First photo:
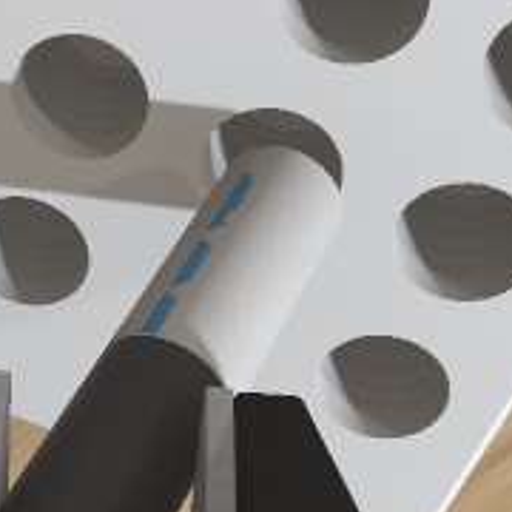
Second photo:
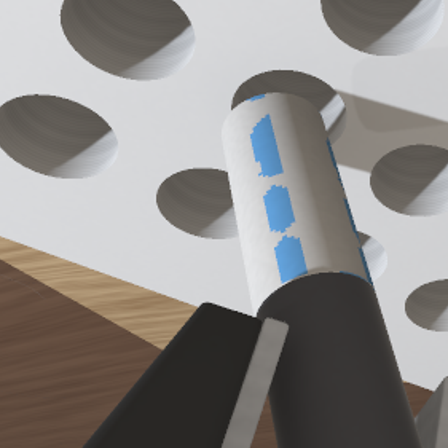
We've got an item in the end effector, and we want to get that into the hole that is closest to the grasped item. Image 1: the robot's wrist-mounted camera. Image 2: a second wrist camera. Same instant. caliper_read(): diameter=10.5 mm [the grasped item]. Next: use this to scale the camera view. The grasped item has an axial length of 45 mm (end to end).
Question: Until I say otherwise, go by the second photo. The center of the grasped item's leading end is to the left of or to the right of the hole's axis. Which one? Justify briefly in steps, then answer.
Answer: Tip at (273, 130), hole at (290, 114)
Gap along the axis ≈ 3.4 mm
Pushed straight in, it lands at (276, 109)
Its miss has a component of 13.8 px left
Scale that way ≈ 9.63 px/mm
Offset = 13.8 / 9.63 = 1.4 mm
=> left
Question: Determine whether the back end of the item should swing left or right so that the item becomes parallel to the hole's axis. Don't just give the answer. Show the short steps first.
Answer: Tip at (273, 130)
30 mm back along its center line: (327, 353)
If it were straight, that would be at (233, 369)
The difference has a component of 90.9 px right
At about 12.49 px/mm, that's 90.9 / 12.49 = 7.3 mm
Its back end leans asin(7.3 / 30) = 14° that way, so its tip points left
=> left
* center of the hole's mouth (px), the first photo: (271, 170)
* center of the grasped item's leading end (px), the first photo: (283, 195)
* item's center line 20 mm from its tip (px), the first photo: (192, 343)
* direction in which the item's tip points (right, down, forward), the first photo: [0.45, -0.59, 0.67]
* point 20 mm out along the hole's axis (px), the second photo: (269, 251)
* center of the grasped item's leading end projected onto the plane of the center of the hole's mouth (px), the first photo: (288, 174)
